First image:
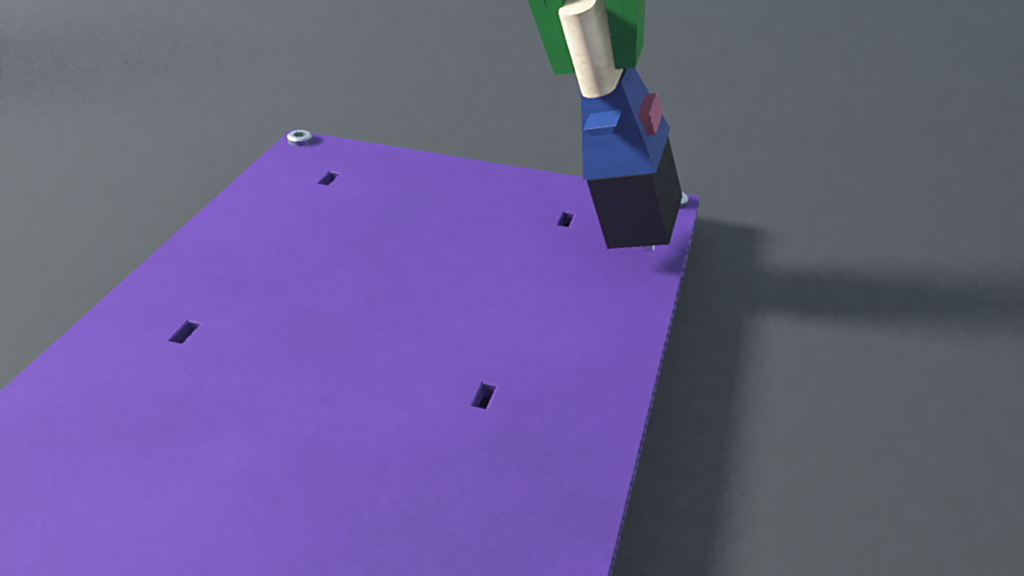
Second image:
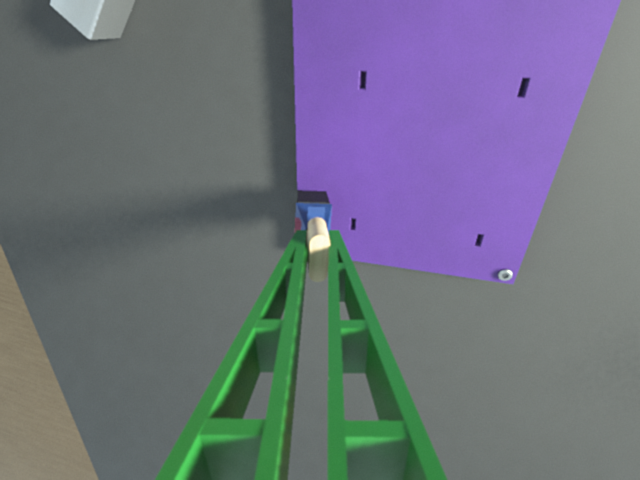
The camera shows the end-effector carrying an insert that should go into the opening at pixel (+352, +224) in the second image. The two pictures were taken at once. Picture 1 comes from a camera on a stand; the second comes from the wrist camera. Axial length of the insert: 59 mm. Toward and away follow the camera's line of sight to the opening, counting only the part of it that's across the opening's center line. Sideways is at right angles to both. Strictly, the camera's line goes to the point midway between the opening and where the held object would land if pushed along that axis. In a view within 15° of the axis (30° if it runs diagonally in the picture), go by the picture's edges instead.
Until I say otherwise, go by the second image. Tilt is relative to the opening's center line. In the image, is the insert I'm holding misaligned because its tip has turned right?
No

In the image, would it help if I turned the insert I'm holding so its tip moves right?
Yes

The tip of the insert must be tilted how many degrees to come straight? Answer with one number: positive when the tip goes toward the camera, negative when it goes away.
+14°

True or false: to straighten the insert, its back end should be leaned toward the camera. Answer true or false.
false

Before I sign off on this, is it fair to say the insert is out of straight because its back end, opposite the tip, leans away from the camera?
No

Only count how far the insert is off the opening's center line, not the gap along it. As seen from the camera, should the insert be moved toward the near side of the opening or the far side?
far

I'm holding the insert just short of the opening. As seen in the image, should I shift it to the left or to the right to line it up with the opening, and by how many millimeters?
To the right, 23.4 mm

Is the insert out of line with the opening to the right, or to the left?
left
